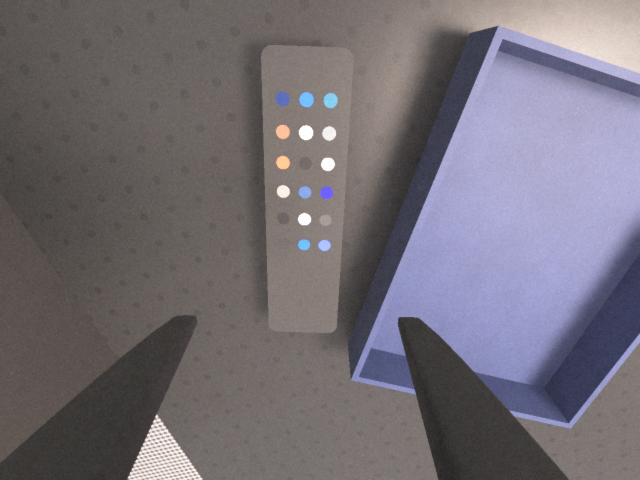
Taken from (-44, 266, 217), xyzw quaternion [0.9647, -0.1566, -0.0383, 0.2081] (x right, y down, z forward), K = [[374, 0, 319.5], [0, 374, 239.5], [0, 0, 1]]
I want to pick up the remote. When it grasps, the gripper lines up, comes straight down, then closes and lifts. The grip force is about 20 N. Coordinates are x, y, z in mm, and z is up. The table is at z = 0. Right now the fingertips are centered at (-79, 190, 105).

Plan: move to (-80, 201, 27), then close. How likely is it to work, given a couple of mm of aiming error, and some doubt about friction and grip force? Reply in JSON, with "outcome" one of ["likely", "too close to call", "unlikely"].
{"outcome": "unlikely"}

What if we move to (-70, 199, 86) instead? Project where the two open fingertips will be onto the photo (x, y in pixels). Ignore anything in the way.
(222, 265) and (406, 266)

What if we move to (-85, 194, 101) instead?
(181, 308) and (378, 309)

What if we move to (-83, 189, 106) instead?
(189, 326) and (389, 327)
